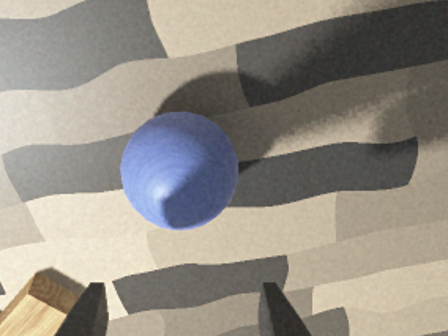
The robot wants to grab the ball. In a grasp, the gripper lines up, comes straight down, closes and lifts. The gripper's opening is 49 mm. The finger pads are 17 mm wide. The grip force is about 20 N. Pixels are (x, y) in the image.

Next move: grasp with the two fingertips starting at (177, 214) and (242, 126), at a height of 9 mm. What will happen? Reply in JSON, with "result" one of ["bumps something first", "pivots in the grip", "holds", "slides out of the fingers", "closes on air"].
{"result": "holds"}
